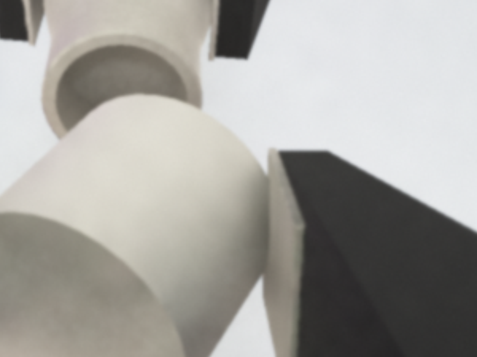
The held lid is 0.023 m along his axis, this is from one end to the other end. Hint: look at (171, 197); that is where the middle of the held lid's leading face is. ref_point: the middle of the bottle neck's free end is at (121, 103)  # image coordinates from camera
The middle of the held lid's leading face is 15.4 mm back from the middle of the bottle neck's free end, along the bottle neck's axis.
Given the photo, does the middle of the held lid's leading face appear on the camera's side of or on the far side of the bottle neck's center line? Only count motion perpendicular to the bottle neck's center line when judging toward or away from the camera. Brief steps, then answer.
Leading end at (171, 197), bottle neck at (121, 103)
Gap along the axis ≈ 15.4 mm
Pushed straight on, it lands at (171, 120)
Its miss has a component of 15.6 px away from the camera
Scale that way ≈ 6.72 px/mm
Offset = 15.6 / 6.72 = 2.3 mm
Answer: Far side

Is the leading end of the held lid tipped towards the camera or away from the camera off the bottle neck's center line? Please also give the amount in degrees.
1° away

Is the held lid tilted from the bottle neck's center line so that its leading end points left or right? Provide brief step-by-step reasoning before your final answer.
Leading end at (171, 197)
20 mm back along its center line: (77, 308)
If it were straight, that would be at (172, 330)
The difference has a component of 95.3 px left
At about 10.48 px/mm, that's 95.3 / 10.48 = 9.1 mm
Its rear end leans asin(9.1 / 20) = 27° that way, so its leading end points right
Answer: Right
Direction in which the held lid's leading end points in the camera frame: [0.46, -0.53, 0.71]
